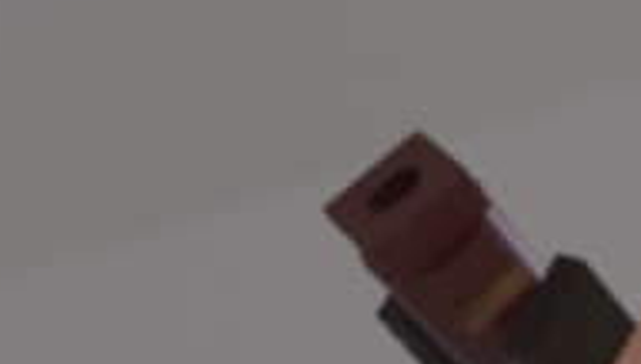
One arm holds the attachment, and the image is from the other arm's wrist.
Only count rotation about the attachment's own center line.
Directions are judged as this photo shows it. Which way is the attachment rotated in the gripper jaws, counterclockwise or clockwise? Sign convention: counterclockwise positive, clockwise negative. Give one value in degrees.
-22

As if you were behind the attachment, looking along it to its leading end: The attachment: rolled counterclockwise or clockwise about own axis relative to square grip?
Counterclockwise

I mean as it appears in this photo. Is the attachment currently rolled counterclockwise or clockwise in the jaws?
Clockwise
